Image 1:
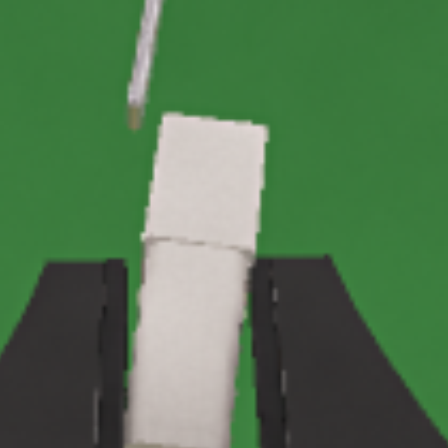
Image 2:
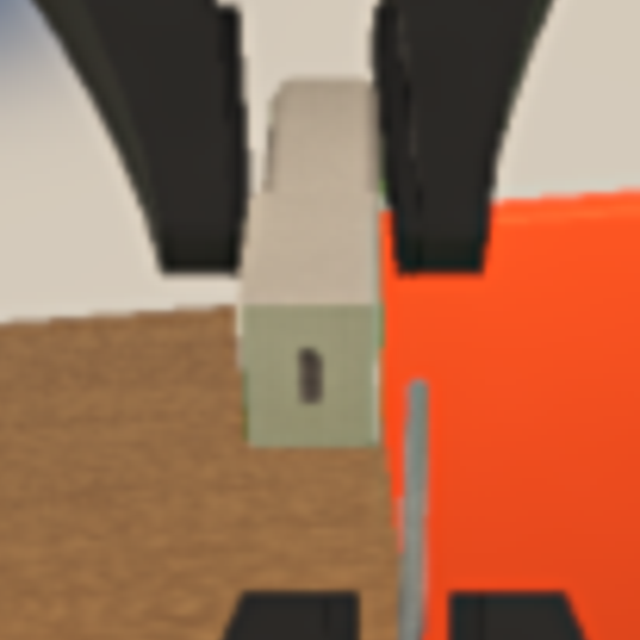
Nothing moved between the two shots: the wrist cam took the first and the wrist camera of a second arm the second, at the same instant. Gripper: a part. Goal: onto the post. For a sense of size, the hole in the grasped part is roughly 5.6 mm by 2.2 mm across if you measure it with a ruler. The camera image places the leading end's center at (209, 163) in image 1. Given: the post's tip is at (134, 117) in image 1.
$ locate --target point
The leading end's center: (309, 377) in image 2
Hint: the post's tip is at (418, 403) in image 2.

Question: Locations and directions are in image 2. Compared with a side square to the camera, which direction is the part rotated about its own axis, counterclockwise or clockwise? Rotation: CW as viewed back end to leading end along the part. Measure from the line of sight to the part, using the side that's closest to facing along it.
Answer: clockwise
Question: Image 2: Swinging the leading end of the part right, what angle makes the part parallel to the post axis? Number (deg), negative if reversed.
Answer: -0.6
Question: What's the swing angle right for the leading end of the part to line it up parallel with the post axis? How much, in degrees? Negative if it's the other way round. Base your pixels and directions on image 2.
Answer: -0.6
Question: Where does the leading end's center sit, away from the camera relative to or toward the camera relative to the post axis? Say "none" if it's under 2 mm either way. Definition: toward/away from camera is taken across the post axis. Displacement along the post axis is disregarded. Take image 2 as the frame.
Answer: none
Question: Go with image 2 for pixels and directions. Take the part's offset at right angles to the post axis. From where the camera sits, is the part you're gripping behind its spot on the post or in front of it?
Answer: Behind
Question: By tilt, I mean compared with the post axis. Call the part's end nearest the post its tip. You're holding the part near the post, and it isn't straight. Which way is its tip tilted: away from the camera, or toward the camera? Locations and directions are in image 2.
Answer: away
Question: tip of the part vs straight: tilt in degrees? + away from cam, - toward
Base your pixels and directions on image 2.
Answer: +2.0°
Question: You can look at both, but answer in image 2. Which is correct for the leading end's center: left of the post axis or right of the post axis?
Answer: left
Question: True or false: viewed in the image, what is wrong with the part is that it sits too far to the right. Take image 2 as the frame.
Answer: False
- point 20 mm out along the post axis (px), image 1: (108, 264)
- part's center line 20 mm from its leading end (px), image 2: (320, 246)
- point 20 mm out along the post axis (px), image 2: (422, 275)
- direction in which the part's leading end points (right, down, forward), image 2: [-0.02, 0.68, -0.73]
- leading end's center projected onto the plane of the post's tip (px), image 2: (306, 409)
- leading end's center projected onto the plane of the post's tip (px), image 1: (213, 130)
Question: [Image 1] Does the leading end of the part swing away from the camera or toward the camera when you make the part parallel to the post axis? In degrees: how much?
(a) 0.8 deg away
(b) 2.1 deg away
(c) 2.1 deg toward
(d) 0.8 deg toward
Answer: c
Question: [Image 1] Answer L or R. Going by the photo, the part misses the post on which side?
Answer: R
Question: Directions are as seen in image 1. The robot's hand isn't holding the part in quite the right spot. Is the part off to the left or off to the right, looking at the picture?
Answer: It's off to the right.
